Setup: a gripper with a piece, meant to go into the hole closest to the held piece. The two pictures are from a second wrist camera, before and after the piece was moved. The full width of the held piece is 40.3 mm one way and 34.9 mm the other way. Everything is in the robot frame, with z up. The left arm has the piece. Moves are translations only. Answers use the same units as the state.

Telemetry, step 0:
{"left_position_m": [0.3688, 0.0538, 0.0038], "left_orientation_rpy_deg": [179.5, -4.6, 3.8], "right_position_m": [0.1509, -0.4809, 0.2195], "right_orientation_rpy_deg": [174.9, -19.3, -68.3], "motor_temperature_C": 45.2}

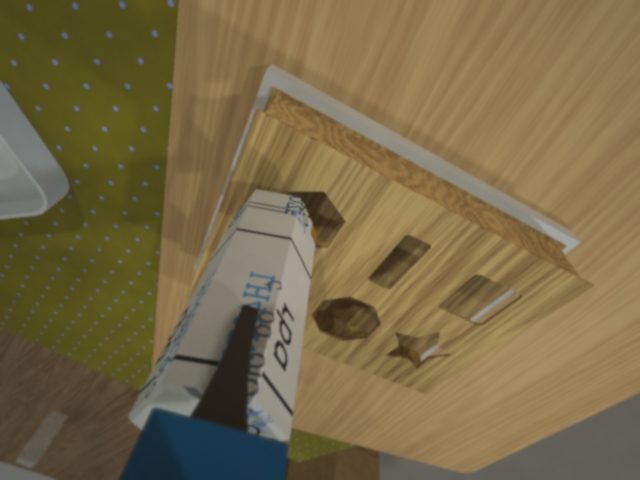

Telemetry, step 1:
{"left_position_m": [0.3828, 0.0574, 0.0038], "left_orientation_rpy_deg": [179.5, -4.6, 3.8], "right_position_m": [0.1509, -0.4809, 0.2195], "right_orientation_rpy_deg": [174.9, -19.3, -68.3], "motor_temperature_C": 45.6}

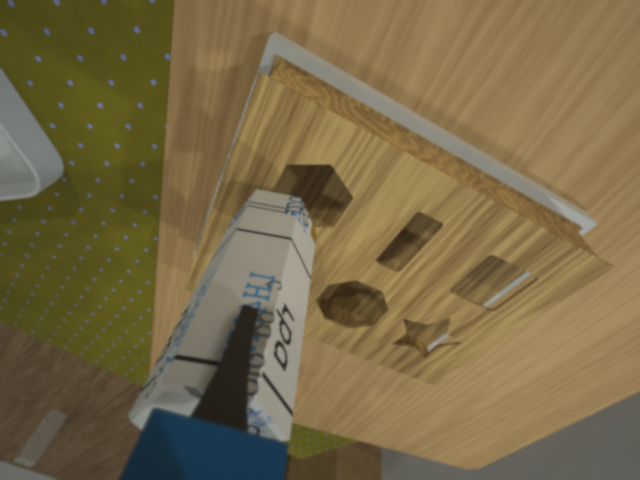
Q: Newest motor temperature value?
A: 45.6 C
